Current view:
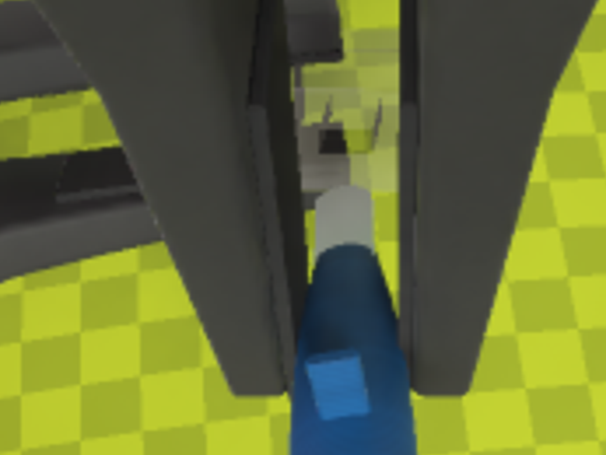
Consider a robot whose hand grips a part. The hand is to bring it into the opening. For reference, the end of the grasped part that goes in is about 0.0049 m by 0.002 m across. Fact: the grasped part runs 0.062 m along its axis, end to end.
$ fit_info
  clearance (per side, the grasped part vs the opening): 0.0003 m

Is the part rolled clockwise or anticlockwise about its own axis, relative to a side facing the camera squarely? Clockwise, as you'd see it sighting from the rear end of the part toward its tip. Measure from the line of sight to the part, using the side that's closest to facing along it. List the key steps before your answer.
Across its tip, its midline runs from (332, 192) to (355, 188)
Square to the camera, that would run from (332, 190) to (355, 189)
So it's rolled about 9° anticlockwise
Answer: anticlockwise
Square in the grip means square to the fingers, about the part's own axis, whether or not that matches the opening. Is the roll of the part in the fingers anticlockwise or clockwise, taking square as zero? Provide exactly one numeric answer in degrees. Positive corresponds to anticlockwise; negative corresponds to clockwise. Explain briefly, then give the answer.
Across its tip, its midline runs from (332, 192) to (355, 188)
Square in the fingers, that would run from (332, 190) to (355, 189)
So it's rolled about 9° anticlockwise
Answer: +9
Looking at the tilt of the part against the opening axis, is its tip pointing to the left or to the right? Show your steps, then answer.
Tip at (344, 190)
30 mm back along its center line: (350, 395)
If it were straight, that would be at (300, 360)
The difference has a component of 58.0 px to the right
At about 14.43 px/mm, that's 58.0 / 14.43 = 4.0 mm
Its rear end leans asin(4.0 / 30) = 8° that way, so its tip points to the left
Answer: left
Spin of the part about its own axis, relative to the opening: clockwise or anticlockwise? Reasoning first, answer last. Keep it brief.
Across its tip, its midline runs from (332, 192) to (355, 188)
Matched to the opening, that would run from (332, 190) to (355, 189)
So it's rolled about 9° anticlockwise
Answer: anticlockwise
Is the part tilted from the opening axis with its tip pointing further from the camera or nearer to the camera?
nearer
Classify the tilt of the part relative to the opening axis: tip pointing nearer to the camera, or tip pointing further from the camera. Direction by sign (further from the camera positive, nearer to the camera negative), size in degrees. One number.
-4
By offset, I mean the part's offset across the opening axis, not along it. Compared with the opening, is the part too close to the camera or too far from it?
Too close
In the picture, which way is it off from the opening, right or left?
right
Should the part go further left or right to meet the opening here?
left
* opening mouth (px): (345, 141)
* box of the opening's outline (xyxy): [317, 129, 373, 154]
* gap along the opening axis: 17.6 mm
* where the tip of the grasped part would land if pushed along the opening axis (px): (361, 123)
